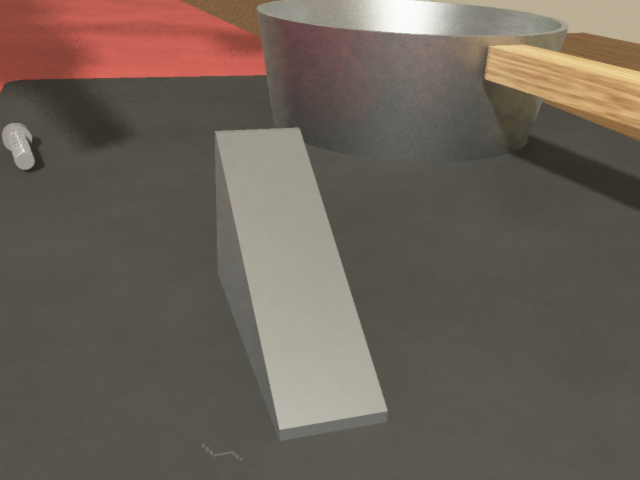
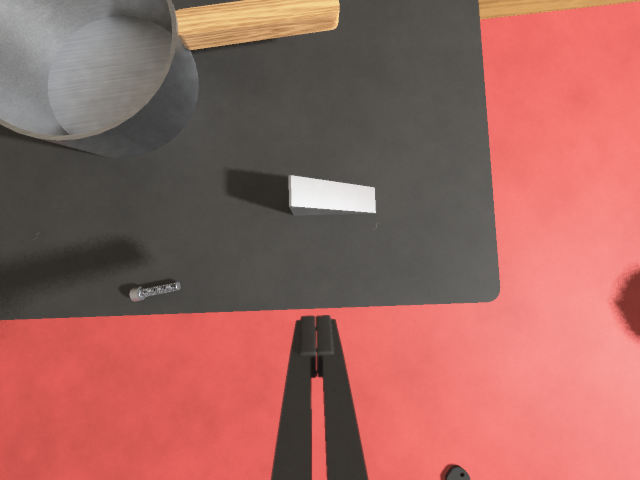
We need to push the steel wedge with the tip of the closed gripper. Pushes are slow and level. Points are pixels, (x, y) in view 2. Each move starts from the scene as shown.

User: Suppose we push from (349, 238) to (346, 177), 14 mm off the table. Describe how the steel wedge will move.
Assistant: It slides, and turns counterclockwise by about 55° (seen from above).

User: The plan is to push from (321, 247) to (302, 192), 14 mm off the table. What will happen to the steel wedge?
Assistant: It slides, and turns clockwise by about 30° (seen from above).

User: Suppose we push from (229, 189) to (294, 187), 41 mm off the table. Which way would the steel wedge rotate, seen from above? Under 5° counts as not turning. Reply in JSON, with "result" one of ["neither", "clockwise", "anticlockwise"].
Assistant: {"result": "neither"}

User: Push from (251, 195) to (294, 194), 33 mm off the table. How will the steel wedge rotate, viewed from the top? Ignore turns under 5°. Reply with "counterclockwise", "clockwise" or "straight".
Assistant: straight

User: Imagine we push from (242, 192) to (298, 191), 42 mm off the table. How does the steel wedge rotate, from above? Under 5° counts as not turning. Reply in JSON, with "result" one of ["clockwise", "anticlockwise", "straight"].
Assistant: {"result": "straight"}

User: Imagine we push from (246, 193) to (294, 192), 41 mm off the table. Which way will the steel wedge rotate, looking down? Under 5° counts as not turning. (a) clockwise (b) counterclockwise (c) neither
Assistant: c
